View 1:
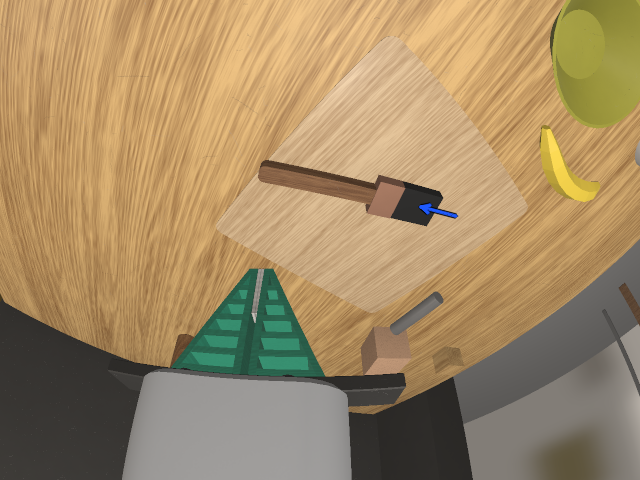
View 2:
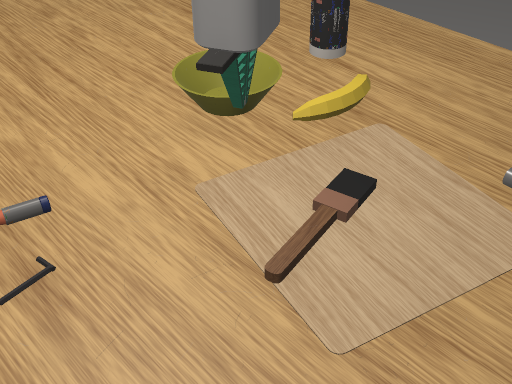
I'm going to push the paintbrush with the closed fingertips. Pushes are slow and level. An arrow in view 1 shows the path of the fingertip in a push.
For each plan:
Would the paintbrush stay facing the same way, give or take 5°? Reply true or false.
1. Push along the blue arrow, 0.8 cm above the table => true
